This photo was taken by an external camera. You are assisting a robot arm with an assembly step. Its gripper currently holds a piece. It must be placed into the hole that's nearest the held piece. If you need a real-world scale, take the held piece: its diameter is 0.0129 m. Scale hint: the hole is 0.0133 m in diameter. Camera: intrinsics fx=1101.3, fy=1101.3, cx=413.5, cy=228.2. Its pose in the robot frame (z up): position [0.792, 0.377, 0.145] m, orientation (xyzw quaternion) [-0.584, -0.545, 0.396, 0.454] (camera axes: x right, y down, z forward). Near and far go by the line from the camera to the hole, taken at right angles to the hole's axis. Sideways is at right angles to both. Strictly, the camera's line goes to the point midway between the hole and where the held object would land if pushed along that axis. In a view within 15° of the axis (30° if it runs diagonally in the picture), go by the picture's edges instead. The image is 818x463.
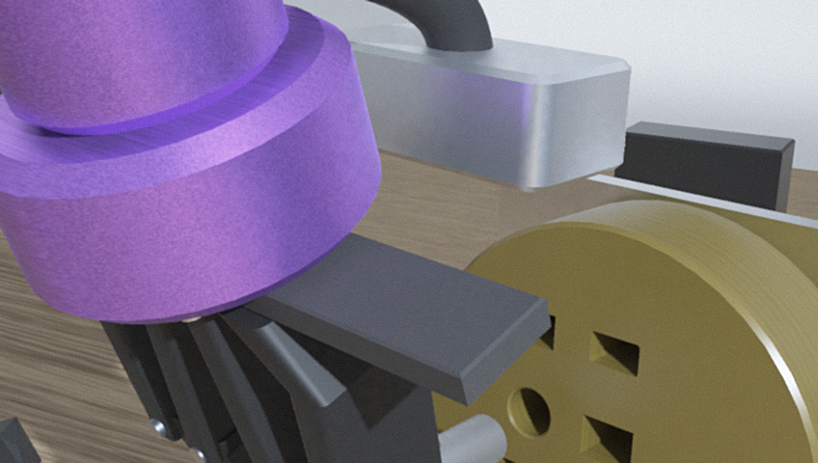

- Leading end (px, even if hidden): [489, 436]
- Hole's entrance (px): [528, 412]
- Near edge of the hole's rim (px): [545, 404]
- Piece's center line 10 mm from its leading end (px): [464, 450]
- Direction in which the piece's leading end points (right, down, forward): [0.65, -0.19, 0.73]
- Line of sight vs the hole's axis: 42 deg
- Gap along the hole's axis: 16.4 mm
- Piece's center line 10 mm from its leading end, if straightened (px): [463, 449]
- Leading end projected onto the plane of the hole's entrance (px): [528, 417]
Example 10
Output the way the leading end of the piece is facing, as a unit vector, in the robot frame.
[-0.69, 0.72, 0.01]
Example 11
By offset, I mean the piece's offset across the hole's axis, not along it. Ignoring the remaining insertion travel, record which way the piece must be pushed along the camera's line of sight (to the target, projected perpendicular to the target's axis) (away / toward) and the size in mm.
Toward, 0.8 mm
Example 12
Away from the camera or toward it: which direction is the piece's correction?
Toward the camera.
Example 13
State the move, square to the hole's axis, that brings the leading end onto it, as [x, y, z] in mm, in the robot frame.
[0.0, 0.0, 1.3]
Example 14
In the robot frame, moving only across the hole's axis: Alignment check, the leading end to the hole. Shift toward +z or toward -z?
+z
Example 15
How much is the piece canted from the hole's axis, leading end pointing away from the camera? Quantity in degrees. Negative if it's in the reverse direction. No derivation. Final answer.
1
